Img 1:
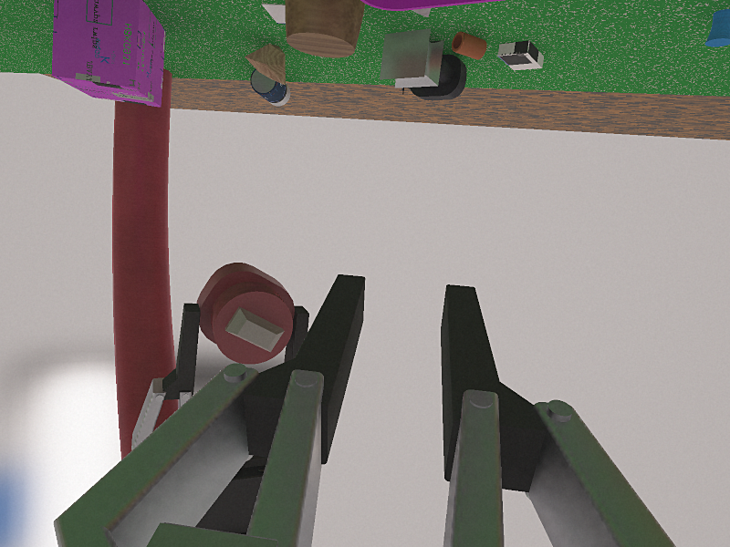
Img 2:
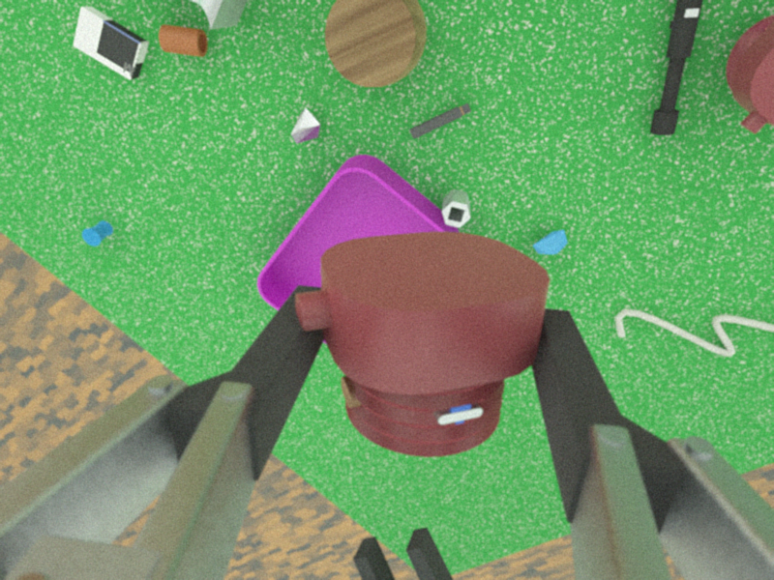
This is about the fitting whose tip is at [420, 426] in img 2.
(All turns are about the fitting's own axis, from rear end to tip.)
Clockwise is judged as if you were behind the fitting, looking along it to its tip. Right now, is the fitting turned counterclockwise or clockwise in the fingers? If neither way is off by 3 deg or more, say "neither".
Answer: Counterclockwise
